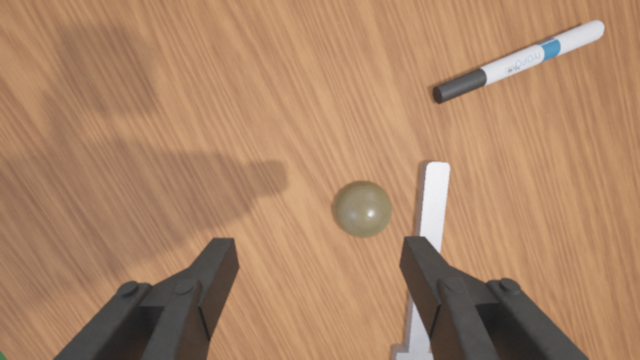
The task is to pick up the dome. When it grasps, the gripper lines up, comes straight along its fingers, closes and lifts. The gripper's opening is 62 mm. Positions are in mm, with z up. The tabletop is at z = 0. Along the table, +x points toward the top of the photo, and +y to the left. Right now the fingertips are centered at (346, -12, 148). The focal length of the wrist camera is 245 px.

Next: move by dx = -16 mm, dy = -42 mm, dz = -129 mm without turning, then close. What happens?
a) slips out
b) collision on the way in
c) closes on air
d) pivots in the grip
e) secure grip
a

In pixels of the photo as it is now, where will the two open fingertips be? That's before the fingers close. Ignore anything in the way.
(331, 203) and (399, 202)

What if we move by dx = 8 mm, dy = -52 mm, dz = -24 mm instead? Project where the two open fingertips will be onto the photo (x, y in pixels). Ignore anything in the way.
(363, 213) and (494, 212)

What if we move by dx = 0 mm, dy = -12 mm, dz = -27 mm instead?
(280, 227) and (407, 226)

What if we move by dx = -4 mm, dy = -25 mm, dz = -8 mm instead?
(303, 254) and (453, 252)

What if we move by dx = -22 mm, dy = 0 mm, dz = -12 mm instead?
(249, 287) and (389, 286)
